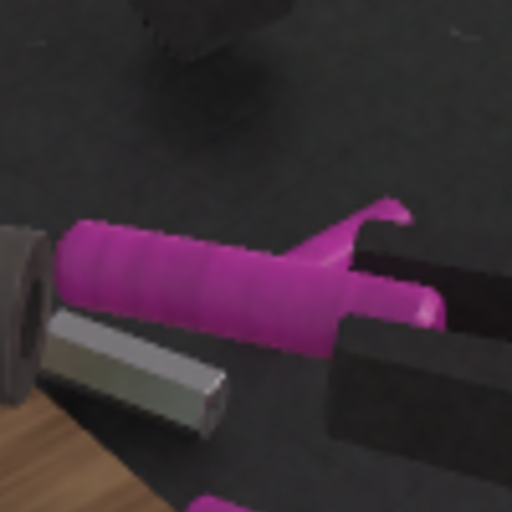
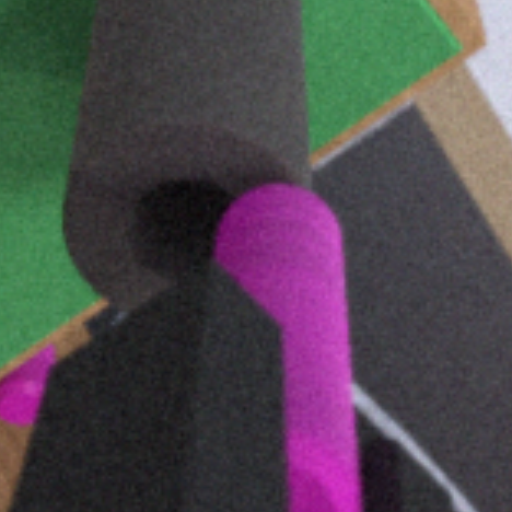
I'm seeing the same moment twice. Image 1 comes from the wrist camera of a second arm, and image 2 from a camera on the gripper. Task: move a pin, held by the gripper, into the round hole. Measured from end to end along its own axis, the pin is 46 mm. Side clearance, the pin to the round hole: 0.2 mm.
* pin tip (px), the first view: (68, 260)
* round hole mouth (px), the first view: (32, 320)
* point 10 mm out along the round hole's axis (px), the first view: (110, 332)
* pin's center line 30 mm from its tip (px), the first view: (300, 306)
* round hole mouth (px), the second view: (188, 232)
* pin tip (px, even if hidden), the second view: (279, 238)
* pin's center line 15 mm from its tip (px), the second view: (276, 306)
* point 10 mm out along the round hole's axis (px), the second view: (184, 300)
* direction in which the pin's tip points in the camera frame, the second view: [0.03, -0.49, 0.87]
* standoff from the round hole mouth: 3.8 mm
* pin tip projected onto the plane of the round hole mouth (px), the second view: (278, 213)
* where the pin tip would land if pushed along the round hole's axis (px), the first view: (38, 256)
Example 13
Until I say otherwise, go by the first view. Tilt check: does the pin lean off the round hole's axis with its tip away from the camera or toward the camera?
away
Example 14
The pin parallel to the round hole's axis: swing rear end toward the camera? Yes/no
no
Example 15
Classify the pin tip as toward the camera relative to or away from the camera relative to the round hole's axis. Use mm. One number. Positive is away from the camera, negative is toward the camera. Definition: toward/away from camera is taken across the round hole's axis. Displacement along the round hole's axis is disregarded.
-2.2
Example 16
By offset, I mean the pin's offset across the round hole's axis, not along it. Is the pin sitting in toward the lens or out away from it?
in
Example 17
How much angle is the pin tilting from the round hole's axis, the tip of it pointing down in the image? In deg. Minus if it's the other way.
-2
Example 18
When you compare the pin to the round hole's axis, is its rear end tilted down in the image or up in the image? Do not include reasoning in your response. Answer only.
down
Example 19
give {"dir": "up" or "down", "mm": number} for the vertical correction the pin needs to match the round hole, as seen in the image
{"dir": "down", "mm": 7.9}
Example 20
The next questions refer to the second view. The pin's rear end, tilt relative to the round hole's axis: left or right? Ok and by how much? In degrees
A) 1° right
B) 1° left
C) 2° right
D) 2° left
D
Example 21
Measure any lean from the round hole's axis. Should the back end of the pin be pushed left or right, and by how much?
Right, 2°
